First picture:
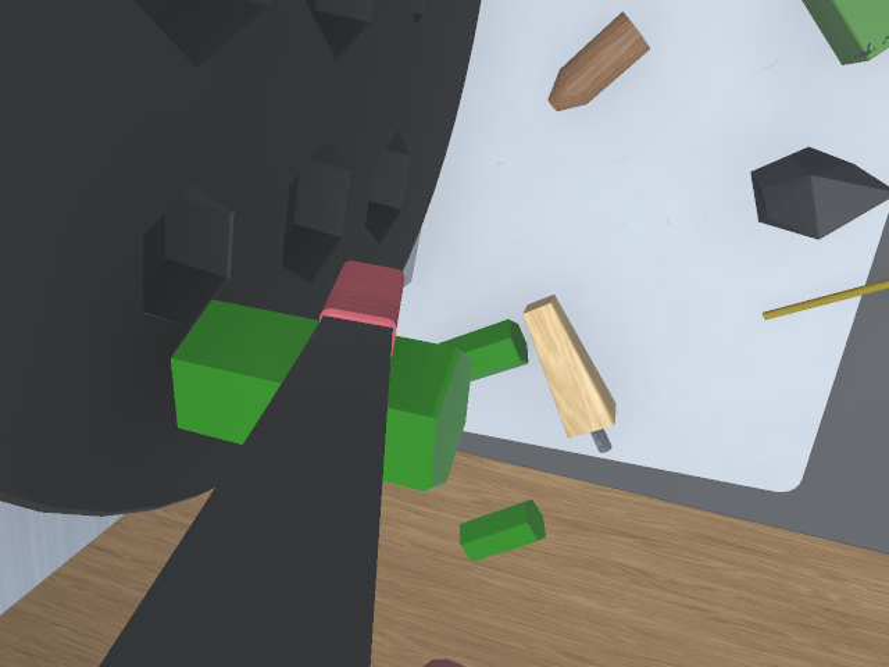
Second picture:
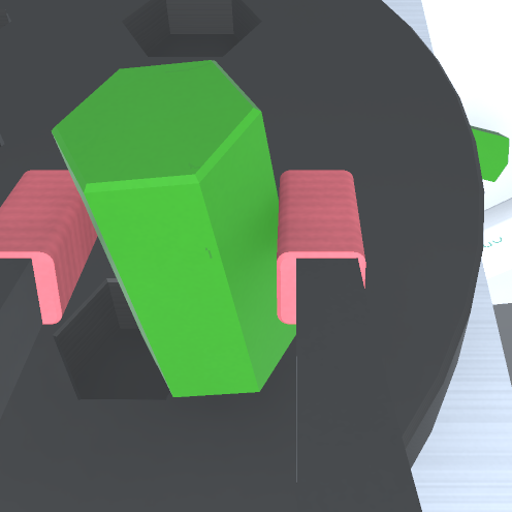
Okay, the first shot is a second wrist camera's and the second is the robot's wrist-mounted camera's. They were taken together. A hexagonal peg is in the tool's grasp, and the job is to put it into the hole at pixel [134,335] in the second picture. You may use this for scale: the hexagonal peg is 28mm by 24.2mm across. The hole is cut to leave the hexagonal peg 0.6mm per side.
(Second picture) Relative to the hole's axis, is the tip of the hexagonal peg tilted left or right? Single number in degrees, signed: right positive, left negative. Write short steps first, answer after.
Tip at [222, 332]
30 mm back along its center line: [185, 215]
If it were straight, that would be at [209, 213]
The difference has a component of 24.0 px left
At about 6.91 px/mm, that's 24.0 / 6.91 = 3.5 mm
Its tail end leans asin(3.5 / 30) = 7° that way, so its tip points right
Final answer: 7
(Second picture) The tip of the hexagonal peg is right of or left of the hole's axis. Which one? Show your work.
Tip at [222, 332], hole at [134, 335]
Gap along the axis ≈ 10.0 mm
Pushed straight in, it lands at [226, 364]
Its miss has a component of 85.3 px right
Scale that way ≈ 5.55 px/mm
Offset = 85.3 / 5.55 = 15.4 mm
Final answer: Right
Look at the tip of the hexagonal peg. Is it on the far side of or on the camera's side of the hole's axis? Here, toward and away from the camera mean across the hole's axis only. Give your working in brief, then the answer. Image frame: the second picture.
The second picture: tip at [222, 332], hole at [134, 335]
The first picture: tip at [213, 366], hole at [192, 260]
Let g be the gap along the axis, d the offset away from the second picture's camera, and s the offset to the right in the second picture
s ≈ 15.4 mm
In the second picture it looks -3.8 mm out along the axis: 0.58 g + 0.81 d - 0.07 s = -3.8
In the first picture it looks 9.3 mm out along the axis: 0.83 g + 0.43 d + 0.36 s = 9.3
Solving: g = 10.0 mm, d = -10.5 mm
Final answer: Camera's side
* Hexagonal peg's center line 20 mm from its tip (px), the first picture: [305, 387]
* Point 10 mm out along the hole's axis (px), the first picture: [236, 274]
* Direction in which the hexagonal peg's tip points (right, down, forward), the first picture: [-0.95, -0.18, 0.24]
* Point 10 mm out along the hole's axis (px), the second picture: [126, 302]
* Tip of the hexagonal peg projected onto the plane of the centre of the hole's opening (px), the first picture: [169, 351]
